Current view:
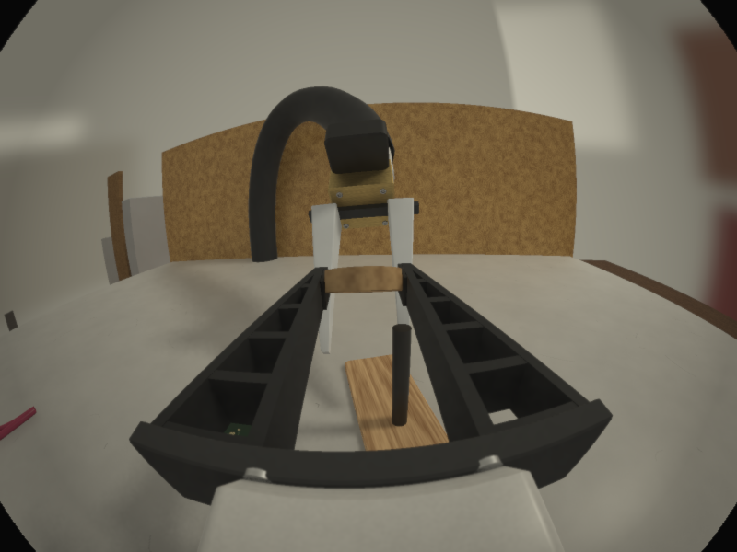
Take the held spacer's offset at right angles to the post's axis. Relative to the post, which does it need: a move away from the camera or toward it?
away
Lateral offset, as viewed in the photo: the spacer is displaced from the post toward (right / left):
Left
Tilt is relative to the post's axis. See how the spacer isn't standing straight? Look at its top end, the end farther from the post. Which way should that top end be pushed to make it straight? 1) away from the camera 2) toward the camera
2
